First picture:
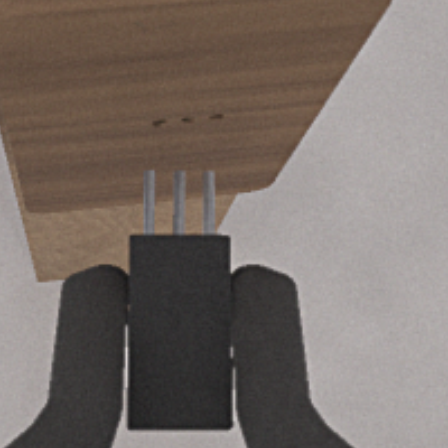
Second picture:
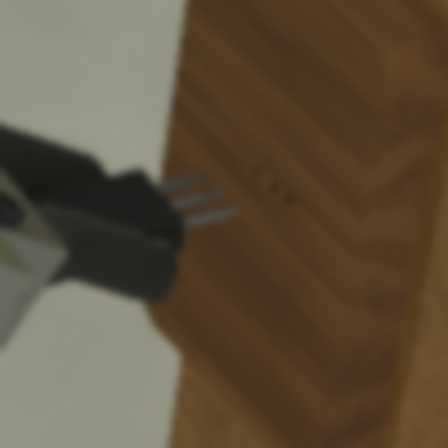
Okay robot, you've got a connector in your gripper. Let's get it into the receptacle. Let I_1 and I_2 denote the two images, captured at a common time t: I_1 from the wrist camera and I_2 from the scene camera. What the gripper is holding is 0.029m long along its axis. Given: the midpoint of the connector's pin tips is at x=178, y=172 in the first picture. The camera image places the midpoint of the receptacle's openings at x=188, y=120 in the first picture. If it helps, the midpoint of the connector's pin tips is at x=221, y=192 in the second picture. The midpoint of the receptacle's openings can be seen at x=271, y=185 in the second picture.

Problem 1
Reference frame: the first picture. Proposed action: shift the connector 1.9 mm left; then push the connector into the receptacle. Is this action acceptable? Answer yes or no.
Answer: No. That move goes the wrong way. Swing the connector's back end 7 deg right, pivoting on its tip. Roll it 3 deg clockwise, as seen from its back end. Move the connector 1.9 mm right. Then slide it straight in.
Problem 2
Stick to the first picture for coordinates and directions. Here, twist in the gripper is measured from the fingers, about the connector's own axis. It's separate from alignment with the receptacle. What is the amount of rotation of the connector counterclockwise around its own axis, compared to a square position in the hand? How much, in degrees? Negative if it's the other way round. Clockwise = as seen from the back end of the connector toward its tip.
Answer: -2
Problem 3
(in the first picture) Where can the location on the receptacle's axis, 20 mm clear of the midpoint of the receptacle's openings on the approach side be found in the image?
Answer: x=211, y=284
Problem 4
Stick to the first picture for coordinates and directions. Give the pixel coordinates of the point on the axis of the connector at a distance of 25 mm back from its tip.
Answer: x=179, y=389
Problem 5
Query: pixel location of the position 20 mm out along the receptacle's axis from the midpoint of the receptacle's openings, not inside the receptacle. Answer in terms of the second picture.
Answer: x=138, y=236
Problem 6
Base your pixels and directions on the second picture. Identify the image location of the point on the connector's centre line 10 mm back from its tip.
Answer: x=148, y=211
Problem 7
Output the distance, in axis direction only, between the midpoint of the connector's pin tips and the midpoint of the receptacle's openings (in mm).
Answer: 6.3 mm
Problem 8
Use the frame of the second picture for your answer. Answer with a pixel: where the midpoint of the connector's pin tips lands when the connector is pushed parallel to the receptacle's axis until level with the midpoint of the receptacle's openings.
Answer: x=262, y=176
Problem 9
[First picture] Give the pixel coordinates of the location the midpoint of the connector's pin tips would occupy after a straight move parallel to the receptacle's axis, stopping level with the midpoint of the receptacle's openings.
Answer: x=172, y=121
